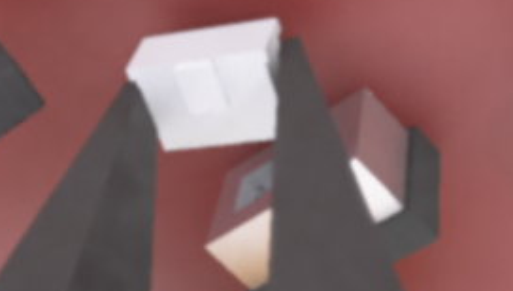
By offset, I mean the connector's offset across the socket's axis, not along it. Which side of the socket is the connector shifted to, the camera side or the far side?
The camera side, 1.6 mm.
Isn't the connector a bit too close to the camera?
Yes
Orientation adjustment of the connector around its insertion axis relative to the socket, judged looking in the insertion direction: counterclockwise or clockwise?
counterclockwise
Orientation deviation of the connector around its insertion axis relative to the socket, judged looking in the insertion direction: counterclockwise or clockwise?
clockwise
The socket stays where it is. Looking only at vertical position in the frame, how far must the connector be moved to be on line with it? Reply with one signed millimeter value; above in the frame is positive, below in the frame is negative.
+1.6 mm
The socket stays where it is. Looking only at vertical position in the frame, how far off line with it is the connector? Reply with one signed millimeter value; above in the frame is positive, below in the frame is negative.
-1.6 mm
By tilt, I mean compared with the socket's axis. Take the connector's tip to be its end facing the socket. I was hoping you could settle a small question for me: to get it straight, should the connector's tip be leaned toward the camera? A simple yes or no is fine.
Yes
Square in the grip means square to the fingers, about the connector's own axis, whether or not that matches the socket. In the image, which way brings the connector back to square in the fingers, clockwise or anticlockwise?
anticlockwise
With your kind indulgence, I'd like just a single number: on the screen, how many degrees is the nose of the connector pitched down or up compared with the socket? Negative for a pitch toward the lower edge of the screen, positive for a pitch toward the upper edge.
-21°
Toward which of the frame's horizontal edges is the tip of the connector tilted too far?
Toward the bottom edge
